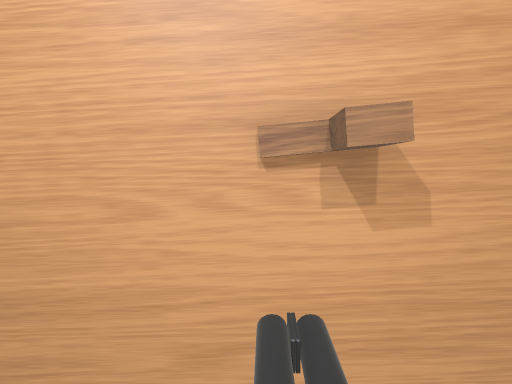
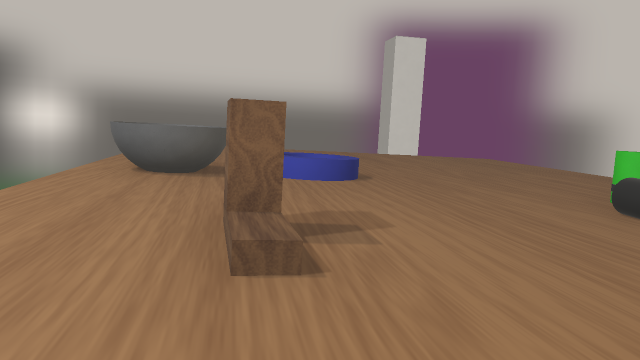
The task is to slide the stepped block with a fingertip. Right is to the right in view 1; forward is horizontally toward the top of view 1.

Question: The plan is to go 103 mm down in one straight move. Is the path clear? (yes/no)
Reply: yes
